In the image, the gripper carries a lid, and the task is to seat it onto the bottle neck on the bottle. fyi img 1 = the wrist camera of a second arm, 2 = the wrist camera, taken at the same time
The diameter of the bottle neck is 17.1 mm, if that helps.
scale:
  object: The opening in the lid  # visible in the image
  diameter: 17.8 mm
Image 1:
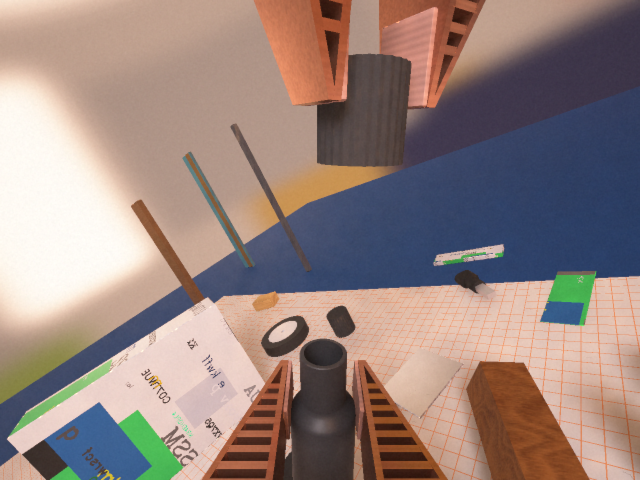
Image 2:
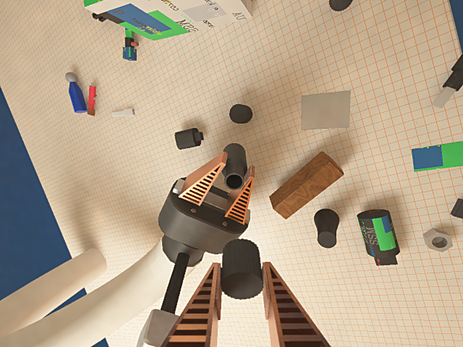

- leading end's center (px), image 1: [359, 163]
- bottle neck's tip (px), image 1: [323, 352]
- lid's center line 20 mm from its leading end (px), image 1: [362, 79]
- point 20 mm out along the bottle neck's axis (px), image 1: [323, 302]
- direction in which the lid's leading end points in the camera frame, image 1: [-0.01, 0.95, 0.32]
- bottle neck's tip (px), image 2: [234, 181]
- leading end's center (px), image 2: [240, 252]
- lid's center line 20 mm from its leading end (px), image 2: [241, 281]
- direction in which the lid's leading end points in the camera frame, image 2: [0.01, -0.47, 0.88]
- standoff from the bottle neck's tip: 66.6 mm
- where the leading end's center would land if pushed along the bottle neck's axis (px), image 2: [238, 193]
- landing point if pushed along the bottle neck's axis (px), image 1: [351, 369]
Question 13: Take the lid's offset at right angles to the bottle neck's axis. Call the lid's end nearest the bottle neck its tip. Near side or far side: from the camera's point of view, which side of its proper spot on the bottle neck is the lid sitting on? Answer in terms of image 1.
Near side
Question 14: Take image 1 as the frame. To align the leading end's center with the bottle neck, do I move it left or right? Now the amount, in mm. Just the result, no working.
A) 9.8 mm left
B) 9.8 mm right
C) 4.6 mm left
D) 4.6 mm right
A
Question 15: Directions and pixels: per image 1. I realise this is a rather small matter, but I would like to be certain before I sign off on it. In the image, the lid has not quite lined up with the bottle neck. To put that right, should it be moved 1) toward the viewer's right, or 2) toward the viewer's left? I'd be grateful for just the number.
2
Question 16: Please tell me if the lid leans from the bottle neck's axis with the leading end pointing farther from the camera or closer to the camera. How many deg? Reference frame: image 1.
farther, 1 degree
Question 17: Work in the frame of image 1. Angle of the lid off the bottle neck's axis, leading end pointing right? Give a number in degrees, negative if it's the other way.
-1
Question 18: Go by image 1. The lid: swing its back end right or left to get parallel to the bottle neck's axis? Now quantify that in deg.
left, 1 degree
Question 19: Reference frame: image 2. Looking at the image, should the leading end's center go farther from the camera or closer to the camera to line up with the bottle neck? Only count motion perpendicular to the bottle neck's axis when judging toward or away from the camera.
closer
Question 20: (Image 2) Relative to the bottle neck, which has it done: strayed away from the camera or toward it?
away
